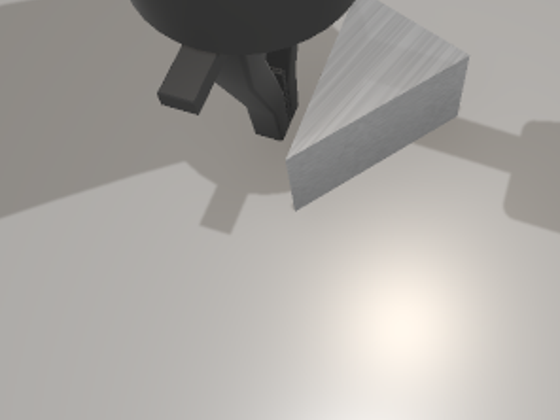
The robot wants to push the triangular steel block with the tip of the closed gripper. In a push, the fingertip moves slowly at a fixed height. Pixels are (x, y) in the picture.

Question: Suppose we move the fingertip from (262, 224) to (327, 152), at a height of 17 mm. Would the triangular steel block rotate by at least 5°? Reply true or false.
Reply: false
